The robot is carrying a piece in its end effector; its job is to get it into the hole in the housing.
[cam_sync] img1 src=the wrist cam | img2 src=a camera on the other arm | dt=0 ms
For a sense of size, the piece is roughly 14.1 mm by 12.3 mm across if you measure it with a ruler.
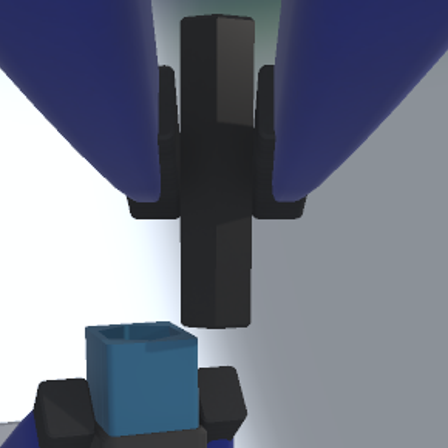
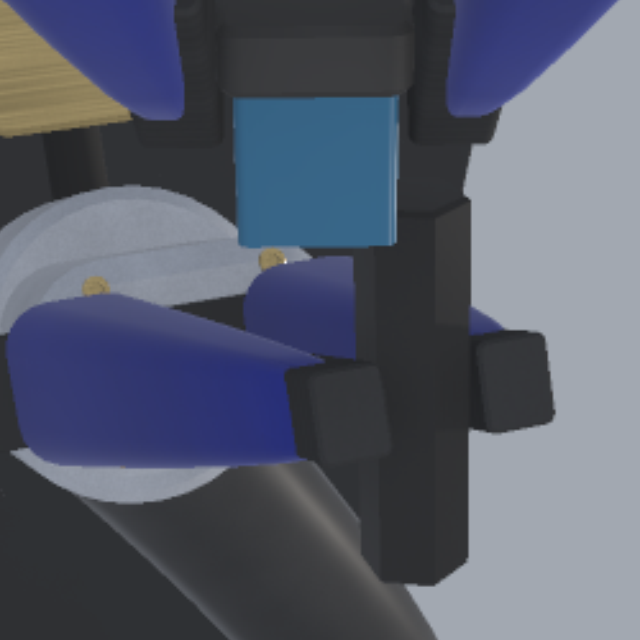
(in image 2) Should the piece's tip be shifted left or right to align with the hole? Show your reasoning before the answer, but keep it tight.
Leading end at (411, 193), hole at (316, 211)
Gap along the axis ≈ 2.6 mm
Pushed straight in, it lands at (411, 173)
Its miss has a component of 94.5 px right
Scale that way ≈ 8.8 px/mm
Offset = 94.5 / 8.8 = 10.7 mm
=> left
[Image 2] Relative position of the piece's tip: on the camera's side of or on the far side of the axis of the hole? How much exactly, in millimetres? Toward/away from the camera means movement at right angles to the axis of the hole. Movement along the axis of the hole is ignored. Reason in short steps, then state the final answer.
Image 2: leading end at (411, 193), hole at (316, 211)
Image 1: leading end at (215, 324), hole at (139, 332)
Let g be the gap along the axis, d the offset away from image 2's camera, and s the offset to the right in image 2
s ≈ 10.7 mm
In image 2 it looks -1.9 mm out along the axis: 0.92 g - 0.4 d + 0.01 s = -1.9
In image 1 it looks 13.5 mm across the axis (right is positive): 0.29 d + 0.96 s = 13.5
Solving: g = 2.7 mm, d = 11.1 mm
=> far side, 11.1 mm
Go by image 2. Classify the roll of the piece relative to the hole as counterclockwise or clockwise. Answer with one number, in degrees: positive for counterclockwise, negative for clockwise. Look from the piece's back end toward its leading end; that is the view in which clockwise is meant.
-20
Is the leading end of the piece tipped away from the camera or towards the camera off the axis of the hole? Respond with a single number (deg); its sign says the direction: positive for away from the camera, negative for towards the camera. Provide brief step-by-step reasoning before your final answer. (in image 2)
Leading end at (411, 193)
50 mm back along its center line: (414, 555)
If it were straight, that would be at (403, 545)
The difference has a component of 9.7 px towards the camera
At about 4.32 px/mm, that's 9.7 / 4.32 = 2.2 mm
Its back end leans asin(2.2 / 50) = 3° that way, so its leading end points away from the camera
=> +3
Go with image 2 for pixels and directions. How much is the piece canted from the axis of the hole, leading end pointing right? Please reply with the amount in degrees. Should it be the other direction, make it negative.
-1
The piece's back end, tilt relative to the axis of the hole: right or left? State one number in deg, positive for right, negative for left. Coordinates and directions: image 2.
+1
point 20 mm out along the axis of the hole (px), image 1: (137, 222)
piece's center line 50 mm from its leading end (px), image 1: (217, 27)
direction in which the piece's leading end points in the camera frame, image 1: [0.00, 0.98, 0.22]
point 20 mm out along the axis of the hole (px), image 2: (318, 369)
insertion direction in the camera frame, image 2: [-0.01, -0.85, -0.53]
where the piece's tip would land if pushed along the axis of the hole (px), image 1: (215, 338)
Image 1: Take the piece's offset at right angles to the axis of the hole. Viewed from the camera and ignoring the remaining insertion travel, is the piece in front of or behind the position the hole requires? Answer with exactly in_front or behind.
in_front
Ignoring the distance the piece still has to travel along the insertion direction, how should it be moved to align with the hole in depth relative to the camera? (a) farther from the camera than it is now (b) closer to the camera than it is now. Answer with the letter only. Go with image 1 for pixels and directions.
a
